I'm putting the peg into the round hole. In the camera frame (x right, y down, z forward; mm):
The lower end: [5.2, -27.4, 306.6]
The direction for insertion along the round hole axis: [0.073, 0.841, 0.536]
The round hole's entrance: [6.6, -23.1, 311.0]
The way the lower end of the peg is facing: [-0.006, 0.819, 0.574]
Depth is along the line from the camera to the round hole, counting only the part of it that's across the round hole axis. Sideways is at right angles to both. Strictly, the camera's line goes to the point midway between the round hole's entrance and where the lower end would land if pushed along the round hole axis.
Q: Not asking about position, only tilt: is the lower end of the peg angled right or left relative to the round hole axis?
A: Left
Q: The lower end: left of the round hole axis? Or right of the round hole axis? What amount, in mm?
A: Left, 1.0 mm
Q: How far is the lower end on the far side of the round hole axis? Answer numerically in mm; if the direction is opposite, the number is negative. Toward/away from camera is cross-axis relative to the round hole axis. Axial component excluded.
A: -1.4
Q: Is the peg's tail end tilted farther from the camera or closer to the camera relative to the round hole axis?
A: Closer
